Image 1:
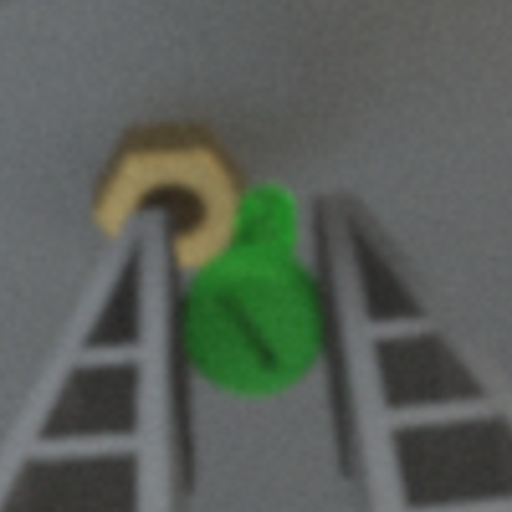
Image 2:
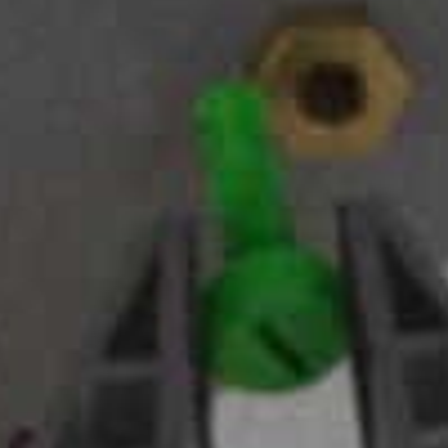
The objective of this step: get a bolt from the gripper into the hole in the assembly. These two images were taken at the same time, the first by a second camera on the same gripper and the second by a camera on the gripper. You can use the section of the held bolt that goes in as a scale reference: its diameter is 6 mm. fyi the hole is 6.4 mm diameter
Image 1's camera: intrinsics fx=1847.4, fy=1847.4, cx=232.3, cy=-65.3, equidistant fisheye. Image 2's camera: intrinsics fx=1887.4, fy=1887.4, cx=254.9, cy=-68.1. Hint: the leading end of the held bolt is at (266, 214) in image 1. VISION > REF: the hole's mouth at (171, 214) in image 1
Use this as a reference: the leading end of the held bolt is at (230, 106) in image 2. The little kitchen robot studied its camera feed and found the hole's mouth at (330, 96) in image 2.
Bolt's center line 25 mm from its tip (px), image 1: (253, 318)
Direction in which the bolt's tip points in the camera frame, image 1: [0.06, -0.19, 0.98]
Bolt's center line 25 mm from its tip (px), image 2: (274, 316)
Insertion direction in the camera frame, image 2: [-0.04, -0.37, 0.93]
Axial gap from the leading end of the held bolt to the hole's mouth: 0.9 mm
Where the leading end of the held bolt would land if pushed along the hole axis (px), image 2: (229, 101)
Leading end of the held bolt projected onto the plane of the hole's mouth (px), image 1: (266, 208)
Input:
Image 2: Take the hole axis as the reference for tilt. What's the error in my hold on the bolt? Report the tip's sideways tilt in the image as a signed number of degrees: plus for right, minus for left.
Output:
-5°
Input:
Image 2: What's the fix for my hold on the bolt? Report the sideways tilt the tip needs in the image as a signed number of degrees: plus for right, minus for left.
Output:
5°
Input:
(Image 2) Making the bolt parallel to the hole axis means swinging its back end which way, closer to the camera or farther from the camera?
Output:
Closer
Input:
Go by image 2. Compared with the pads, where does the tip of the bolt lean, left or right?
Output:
Left
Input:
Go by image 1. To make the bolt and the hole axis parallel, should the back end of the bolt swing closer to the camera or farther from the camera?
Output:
Farther
